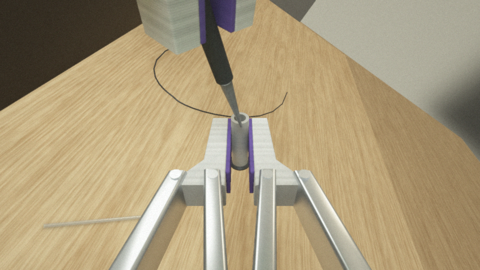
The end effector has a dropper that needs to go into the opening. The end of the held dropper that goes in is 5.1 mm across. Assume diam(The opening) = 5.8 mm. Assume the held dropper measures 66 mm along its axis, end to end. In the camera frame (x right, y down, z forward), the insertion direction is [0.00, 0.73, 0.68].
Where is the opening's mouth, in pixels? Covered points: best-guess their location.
(240, 117)

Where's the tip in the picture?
(241, 126)

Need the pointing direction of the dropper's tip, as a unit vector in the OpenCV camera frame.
[0.21, 0.55, 0.81]

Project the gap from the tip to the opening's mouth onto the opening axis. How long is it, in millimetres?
1 mm

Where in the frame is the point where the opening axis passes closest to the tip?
(240, 115)

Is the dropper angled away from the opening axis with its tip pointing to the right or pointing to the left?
Right

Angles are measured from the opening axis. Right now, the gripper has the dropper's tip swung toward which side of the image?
Right

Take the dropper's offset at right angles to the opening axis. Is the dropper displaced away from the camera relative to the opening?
No

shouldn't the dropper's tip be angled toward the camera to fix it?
yes

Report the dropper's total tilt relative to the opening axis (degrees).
17.7 deg
